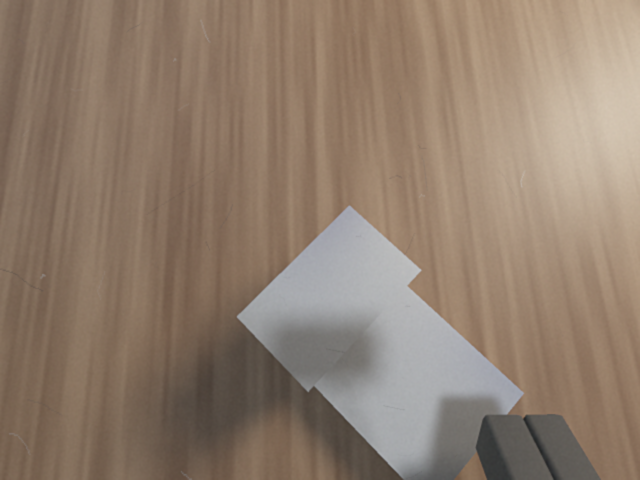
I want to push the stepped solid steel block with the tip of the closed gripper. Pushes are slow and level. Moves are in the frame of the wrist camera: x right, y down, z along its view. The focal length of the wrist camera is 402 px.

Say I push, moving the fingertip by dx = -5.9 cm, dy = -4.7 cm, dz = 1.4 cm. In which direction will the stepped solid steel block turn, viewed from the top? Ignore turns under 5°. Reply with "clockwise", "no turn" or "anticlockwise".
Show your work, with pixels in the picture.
The push goes from [516, 430] to [307, 258].
In the picture, it goes mostly left.
The center of mass is at [359, 330].
The push's line passes above the center of mass.
Pushing left, above the center of mass, turns it counterclockwise.
Answer: anticlockwise
